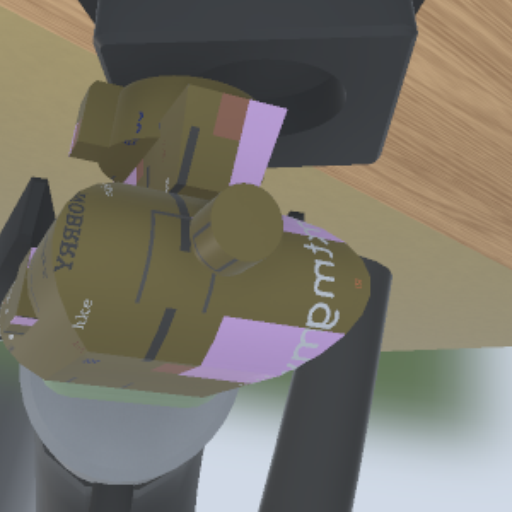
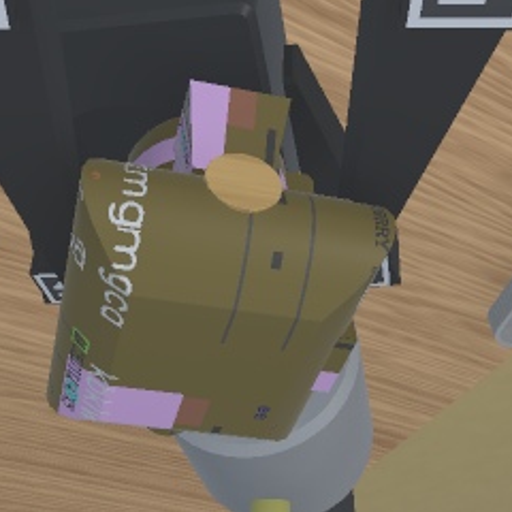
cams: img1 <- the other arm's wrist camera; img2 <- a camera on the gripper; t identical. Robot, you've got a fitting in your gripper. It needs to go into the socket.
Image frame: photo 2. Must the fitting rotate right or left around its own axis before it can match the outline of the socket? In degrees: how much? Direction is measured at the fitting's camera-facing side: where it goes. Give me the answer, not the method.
left, 23.8°

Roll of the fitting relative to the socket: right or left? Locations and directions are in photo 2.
right

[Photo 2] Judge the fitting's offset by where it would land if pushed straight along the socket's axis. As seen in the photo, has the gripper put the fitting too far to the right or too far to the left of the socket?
It has put it too far to the right.

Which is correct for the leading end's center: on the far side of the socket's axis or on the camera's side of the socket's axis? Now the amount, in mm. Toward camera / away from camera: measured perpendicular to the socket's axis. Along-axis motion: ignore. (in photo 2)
camera's side, 5.0 mm

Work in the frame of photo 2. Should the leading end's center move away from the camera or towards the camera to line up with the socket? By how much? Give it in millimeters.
away, 5.0 mm

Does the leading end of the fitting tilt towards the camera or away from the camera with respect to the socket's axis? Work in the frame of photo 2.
away

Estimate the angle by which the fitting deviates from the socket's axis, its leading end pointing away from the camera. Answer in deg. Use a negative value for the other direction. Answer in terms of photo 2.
2.2

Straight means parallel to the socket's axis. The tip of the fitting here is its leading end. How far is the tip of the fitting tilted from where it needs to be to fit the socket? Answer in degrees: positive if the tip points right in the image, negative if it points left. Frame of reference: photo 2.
-4.7°

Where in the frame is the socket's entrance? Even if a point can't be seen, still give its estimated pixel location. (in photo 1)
(262, 102)

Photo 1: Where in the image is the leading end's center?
(189, 112)

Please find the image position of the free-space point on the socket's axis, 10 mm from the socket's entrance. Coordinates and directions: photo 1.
(264, 147)

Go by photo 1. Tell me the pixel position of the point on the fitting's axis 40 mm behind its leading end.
(161, 324)

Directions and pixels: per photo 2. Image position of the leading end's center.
(205, 172)

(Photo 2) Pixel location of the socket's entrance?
(135, 170)

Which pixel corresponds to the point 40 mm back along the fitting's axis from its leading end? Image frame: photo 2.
(203, 334)

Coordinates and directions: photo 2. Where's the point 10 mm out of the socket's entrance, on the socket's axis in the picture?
(127, 206)

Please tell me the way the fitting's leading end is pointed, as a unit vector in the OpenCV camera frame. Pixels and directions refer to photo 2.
[-0.02, -0.74, 0.68]

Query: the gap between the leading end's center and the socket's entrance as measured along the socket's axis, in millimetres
1.9 mm

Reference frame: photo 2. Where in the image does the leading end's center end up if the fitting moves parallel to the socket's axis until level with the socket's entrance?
(206, 165)

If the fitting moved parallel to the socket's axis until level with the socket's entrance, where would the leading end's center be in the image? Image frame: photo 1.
(189, 103)
